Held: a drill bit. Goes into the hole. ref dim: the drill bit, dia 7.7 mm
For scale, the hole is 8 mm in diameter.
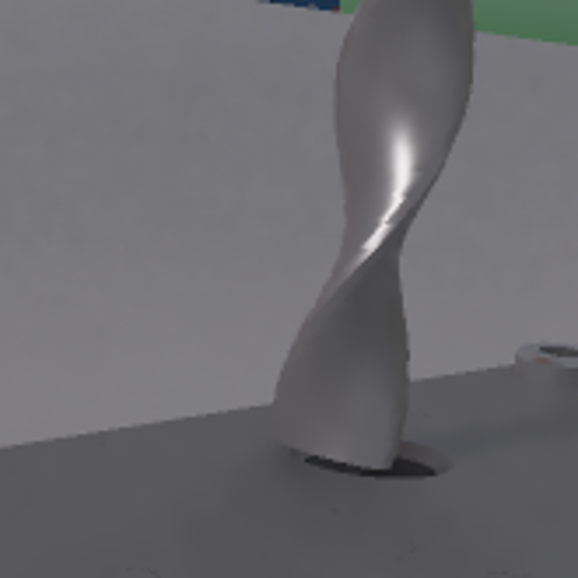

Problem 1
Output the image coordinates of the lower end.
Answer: (331, 452)
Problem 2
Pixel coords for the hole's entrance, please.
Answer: (372, 456)
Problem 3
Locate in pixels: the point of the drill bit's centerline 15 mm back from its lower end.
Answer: (380, 200)
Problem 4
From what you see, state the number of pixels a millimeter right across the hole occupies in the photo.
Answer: 17.2
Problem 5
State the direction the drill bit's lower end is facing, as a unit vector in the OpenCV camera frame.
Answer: [-0.16, 0.96, 0.22]
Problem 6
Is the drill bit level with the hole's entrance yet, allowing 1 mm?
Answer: yes
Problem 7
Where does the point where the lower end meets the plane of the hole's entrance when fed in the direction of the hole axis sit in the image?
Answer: (330, 459)
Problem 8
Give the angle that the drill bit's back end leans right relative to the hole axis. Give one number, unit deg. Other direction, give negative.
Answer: 5.1
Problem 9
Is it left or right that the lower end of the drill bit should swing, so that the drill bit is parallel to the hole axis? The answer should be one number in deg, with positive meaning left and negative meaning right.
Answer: -5.1
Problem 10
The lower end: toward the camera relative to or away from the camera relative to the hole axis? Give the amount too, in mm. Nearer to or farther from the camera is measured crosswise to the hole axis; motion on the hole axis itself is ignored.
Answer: toward, 1.8 mm
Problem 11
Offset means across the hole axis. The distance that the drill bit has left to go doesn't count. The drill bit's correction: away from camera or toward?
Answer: Away from the camera.
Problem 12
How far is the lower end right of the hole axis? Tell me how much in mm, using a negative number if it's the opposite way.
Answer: -2.4
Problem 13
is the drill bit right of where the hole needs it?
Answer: no
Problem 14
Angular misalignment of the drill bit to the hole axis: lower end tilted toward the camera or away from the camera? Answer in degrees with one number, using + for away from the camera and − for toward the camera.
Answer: -2.8
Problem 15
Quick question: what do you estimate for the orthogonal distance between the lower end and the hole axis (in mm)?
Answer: 3.0 mm
